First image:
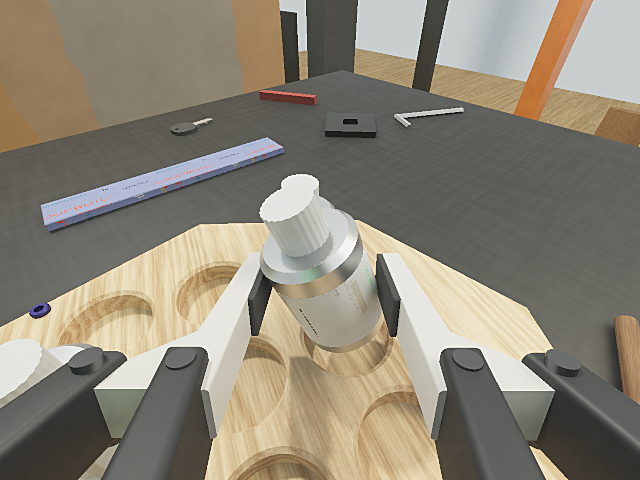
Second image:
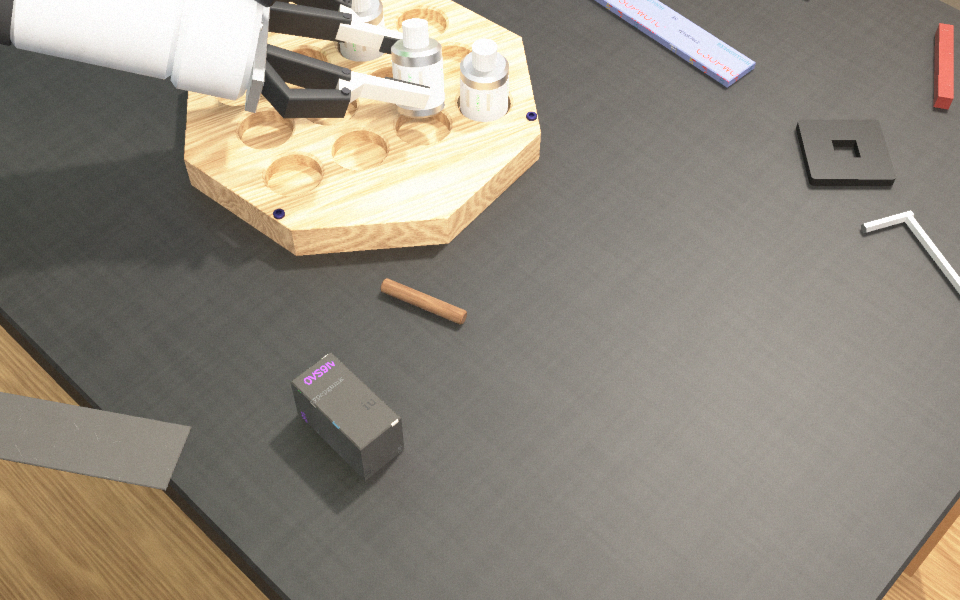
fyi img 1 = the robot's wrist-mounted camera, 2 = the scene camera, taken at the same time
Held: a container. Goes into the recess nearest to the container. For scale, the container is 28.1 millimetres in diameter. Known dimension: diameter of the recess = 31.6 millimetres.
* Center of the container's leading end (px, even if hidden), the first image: (345, 316)
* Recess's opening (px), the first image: (346, 331)
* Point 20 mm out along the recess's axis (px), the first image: (349, 297)
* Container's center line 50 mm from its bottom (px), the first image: (287, 204)
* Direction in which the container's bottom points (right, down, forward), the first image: [0.32, 0.70, 0.64]
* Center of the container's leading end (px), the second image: (420, 109)
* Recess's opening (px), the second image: (422, 124)
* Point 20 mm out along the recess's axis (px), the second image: (421, 98)
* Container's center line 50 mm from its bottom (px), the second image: (414, 24)
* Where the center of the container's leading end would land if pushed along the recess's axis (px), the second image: (421, 123)
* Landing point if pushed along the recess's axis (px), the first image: (343, 333)
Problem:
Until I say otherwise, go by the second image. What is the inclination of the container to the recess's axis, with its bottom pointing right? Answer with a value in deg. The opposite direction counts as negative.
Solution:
1
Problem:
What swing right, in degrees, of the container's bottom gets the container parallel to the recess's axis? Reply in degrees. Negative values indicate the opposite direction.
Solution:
-1
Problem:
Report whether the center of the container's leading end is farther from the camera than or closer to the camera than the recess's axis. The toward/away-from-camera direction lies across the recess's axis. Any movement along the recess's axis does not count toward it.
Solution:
Farther
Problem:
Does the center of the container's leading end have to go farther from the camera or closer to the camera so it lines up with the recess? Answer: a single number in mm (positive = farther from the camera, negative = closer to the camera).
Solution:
-0.9
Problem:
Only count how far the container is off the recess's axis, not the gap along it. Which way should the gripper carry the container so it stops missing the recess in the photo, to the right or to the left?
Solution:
It should carry it to the right.
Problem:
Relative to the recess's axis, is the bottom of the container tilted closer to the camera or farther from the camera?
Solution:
Closer
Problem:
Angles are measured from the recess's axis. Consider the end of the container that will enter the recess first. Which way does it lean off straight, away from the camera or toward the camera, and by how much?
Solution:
Toward the camera, 19°
